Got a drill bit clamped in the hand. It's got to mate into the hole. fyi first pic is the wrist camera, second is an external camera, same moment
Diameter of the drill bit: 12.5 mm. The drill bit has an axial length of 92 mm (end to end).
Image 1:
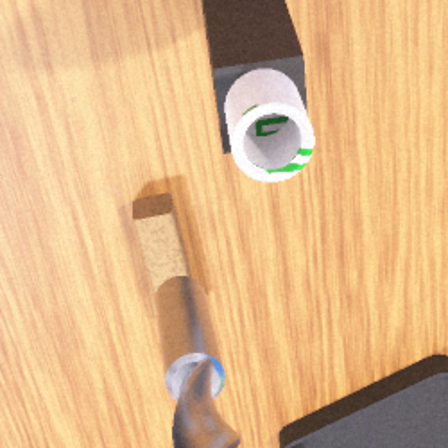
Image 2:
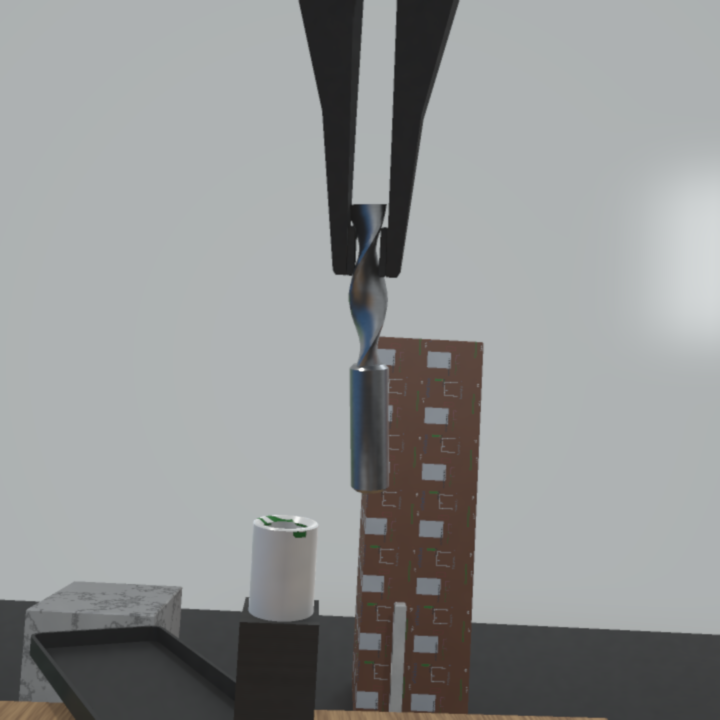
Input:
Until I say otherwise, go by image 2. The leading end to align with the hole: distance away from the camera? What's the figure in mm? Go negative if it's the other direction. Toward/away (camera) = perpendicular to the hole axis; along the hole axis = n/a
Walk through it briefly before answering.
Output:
Image 2: leading end at (369, 489), hole at (286, 522)
Image 1: leading end at (180, 297), hole at (272, 144)
Let g be the gap along the axis, d the offset away from image 2's camera, and s the offset to the right in image 2
s ≈ 25.0 mm
In image 2 it looks 11.6 mm out along the axis: 0.97 g + 0.23 d - 0.01 s = 11.6
In image 1 it looks 28.5 mm out along the axis: 0.37 g + 0.91 d - 0.18 s = 28.5
Solving: g = 4.0 mm, d = 34.6 mm
Final answer: -34.6
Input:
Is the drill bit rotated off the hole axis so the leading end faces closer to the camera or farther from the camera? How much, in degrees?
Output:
farther, 4 degrees
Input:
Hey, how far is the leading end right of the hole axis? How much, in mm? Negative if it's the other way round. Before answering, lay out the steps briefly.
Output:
Leading end at (369, 489), hole at (286, 522)
Gap along the axis ≈ 4.2 mm
Pushed straight in, it lands at (369, 502)
Its miss has a component of 81.5 px right
Scale that way ≈ 3.26 px/mm
Offset = 81.5 / 3.26 = 25.0 mm
Final answer: 25.0
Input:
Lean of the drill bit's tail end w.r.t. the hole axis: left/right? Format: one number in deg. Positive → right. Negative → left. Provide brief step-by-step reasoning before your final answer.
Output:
Leading end at (369, 489)
50 mm back along its center line: (368, 336)
If it were straight, that would be at (379, 336)
The difference has a component of 10.9 px left
At about 3.11 px/mm, that's 10.9 / 3.11 = 3.5 mm
Its tail end leans asin(3.5 / 50) = 4° that way, so its leading end points right
Final answer: -4
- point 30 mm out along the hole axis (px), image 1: (288, 199)
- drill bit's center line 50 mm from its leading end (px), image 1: (200, 405)
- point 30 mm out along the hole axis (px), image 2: (291, 418)
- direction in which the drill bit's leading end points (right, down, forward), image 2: [0.01, 0.99, 0.13]
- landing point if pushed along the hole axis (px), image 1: (179, 288)
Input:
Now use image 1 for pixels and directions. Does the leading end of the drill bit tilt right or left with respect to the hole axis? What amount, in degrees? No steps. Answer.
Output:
left, 4 degrees
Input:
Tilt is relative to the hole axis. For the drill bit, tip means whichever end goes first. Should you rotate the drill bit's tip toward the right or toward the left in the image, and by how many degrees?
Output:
Toward the right, 4°
